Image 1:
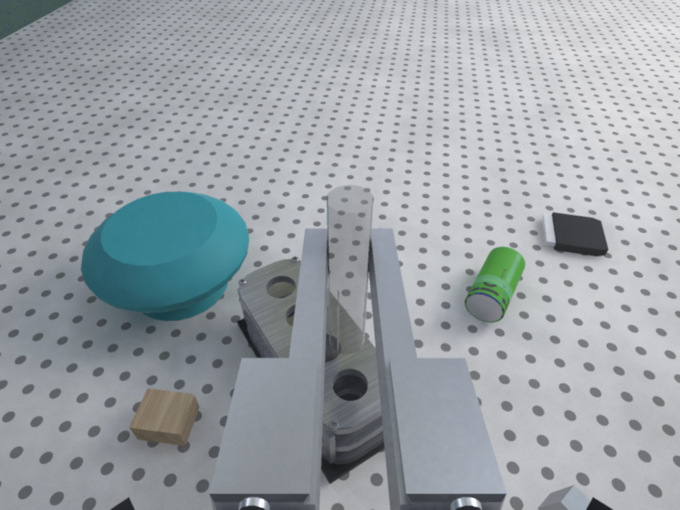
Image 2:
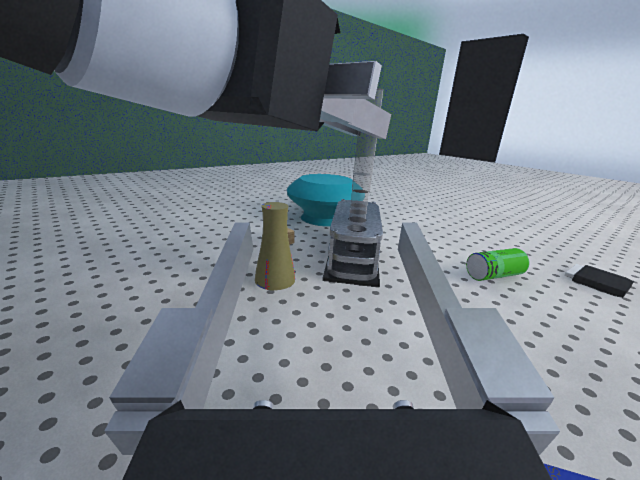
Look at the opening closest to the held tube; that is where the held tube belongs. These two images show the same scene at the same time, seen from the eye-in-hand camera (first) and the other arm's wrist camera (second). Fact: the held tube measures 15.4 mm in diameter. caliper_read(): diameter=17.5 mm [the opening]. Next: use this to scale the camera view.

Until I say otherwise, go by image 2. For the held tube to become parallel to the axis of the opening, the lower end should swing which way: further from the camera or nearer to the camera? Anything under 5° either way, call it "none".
none
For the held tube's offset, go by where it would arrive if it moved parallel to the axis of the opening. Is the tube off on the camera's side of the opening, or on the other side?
the other side
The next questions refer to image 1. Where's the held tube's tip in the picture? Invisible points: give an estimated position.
[346, 340]
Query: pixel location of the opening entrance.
[350, 384]
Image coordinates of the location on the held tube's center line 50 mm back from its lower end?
[348, 259]
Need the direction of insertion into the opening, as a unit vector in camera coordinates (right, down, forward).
[0.00, 0.71, 0.70]
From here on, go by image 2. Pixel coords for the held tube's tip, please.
[360, 191]
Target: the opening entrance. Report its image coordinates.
[356, 228]
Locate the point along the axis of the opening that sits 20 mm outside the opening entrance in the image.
[359, 206]
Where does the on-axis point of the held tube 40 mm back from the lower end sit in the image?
[366, 141]
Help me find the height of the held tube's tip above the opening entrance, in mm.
32.1 mm
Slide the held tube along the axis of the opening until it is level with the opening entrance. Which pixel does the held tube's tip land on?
[356, 226]
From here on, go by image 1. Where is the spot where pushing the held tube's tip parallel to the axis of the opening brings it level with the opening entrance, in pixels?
[346, 378]
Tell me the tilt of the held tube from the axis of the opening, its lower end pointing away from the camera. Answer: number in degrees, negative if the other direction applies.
-1
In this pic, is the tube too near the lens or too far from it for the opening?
Too far
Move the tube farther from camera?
No
